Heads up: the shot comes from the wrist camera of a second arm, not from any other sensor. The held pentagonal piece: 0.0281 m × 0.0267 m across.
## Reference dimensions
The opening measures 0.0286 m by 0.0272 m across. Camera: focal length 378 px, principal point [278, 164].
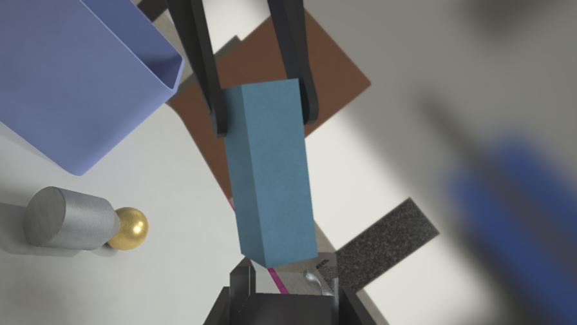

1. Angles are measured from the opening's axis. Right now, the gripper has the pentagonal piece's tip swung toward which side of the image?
Right
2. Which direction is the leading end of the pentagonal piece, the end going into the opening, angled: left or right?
right
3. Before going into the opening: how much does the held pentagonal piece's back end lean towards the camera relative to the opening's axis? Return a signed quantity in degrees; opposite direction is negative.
10
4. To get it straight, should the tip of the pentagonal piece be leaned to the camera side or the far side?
Lean it 10° to the camera side.
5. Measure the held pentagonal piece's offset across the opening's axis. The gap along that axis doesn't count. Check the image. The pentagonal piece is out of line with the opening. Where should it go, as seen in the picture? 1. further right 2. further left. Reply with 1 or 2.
1
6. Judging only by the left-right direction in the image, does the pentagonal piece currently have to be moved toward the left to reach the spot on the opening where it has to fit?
No
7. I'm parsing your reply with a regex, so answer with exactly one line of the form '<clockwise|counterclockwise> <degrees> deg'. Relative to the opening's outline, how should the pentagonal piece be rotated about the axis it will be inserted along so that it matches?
clockwise 22 deg
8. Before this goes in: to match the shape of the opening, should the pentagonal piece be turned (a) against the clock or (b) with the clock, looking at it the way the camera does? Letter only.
b
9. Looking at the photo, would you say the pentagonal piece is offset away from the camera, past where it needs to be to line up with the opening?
Yes
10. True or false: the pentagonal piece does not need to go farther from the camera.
True
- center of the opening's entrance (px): [287, 262]
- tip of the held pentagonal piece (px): [282, 249]
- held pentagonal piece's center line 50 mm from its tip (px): [264, 105]
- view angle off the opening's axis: 76°
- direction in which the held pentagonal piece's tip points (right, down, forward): [0.12, 0.98, 0.17]
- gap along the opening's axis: 4 mm
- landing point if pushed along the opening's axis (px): [282, 260]
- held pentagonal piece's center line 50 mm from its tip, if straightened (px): [281, 106]
